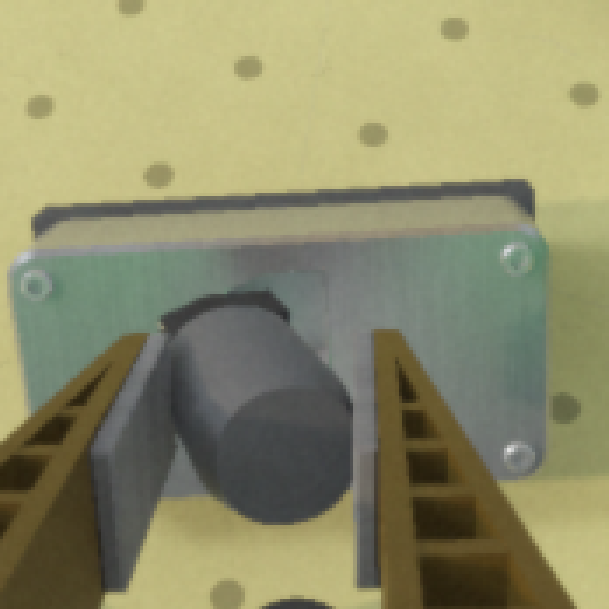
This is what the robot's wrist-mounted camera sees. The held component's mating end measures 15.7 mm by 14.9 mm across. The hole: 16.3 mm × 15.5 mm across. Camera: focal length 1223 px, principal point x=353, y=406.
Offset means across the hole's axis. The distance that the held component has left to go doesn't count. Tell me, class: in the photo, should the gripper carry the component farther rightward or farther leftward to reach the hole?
It should carry it farther rightward.
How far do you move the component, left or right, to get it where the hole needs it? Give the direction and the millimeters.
8 mm right
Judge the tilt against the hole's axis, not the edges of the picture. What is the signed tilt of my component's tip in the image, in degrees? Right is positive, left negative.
-16°
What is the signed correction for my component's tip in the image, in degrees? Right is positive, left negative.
16°
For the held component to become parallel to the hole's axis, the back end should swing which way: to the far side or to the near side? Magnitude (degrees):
far side, 5 degrees
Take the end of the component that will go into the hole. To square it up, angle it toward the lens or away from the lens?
Toward the lens
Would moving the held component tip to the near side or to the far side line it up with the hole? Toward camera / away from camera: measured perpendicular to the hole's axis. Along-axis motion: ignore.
far side
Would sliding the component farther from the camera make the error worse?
No
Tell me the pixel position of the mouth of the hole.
x=278, y=323
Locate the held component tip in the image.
x=217, y=351
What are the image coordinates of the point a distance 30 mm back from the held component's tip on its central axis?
x=269, y=427
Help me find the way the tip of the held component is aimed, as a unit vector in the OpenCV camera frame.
[-0.29, -0.32, 0.90]
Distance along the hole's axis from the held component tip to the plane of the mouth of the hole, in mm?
34 mm
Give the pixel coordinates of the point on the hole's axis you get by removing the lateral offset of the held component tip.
x=264, y=395
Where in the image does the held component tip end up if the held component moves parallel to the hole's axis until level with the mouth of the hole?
x=239, y=285
